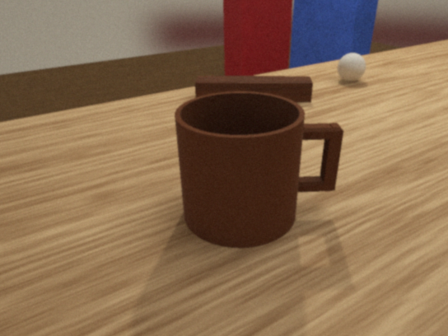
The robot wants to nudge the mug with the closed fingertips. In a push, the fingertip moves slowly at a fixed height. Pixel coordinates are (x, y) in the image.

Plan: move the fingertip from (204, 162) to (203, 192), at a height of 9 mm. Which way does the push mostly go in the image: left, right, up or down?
down

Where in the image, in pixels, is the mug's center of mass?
(247, 173)

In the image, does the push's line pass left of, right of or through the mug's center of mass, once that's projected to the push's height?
Left of it

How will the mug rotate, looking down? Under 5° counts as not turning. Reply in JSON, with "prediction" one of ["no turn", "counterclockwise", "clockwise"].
{"prediction": "counterclockwise"}
